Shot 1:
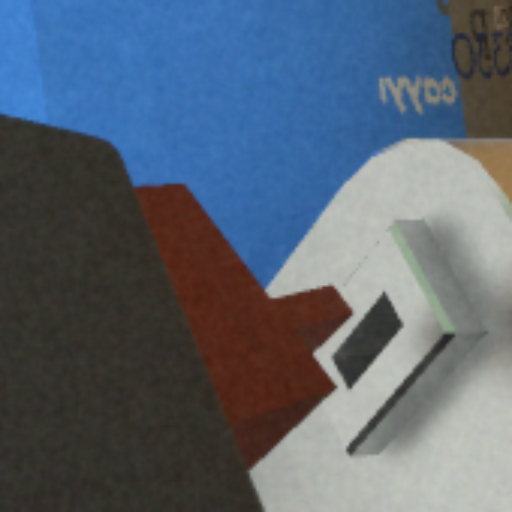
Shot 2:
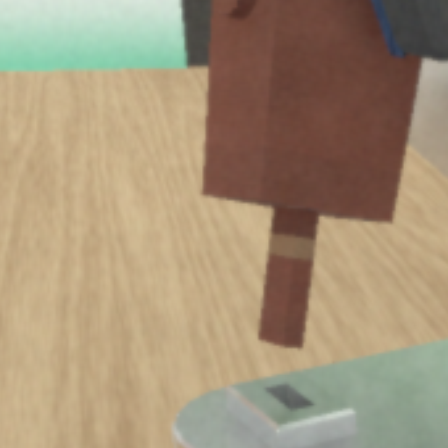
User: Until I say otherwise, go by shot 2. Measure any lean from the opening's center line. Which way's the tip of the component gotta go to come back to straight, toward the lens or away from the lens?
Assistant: Away

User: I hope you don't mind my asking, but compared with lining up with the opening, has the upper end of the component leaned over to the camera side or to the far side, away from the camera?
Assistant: Far side

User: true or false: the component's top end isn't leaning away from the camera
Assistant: false

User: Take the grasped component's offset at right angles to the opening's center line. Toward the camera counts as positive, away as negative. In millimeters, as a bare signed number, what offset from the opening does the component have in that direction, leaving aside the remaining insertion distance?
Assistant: -1.5

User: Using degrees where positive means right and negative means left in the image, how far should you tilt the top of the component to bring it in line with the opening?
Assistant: -10°

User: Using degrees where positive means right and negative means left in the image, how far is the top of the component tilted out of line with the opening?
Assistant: 10°
